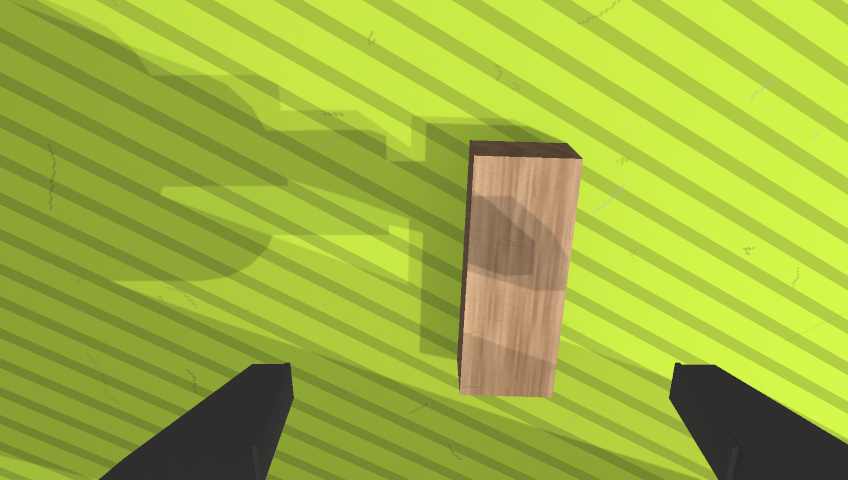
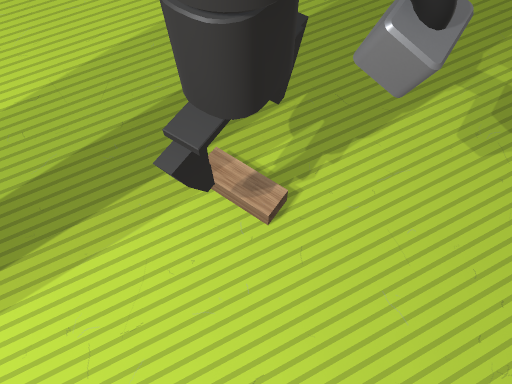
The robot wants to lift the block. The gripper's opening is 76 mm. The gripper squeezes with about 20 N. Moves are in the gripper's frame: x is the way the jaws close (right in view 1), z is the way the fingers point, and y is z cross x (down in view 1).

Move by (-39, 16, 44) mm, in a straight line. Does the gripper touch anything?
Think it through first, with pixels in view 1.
Path of the gripper's tip: (481, 380) to (328, 336)
Height above the table: 51 mm to 7 mm
After 47 mm, a finger hits the block at (500, 330).
Answer: Yes
